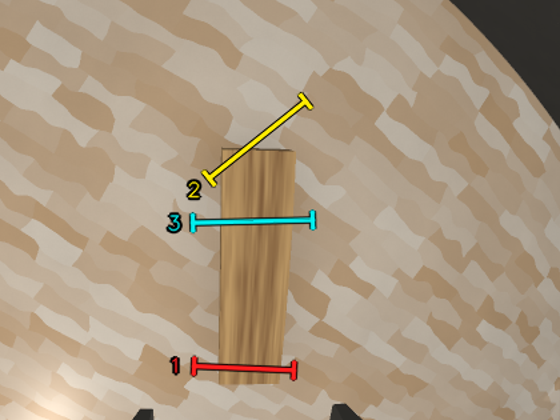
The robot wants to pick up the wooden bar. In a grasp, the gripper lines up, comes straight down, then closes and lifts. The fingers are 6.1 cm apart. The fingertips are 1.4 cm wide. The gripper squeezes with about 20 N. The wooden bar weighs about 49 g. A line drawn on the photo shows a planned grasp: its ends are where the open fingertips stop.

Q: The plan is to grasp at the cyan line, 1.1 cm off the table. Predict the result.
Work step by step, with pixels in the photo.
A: Open fingertips: (192, 222) and (312, 220)
Way in: clear.
The fingers overlap it by 0.7 cm from their tips.
Width at the pads: 3.4 cm
Once gripped, the pads press on it head-on.
Weight: about 49 g
Center of mass: (253, 273), 2.9 cm horizontally from the middle of where it's gripped
The pads can hold that.
Answer: It's held firmly, and lifts cleanly.
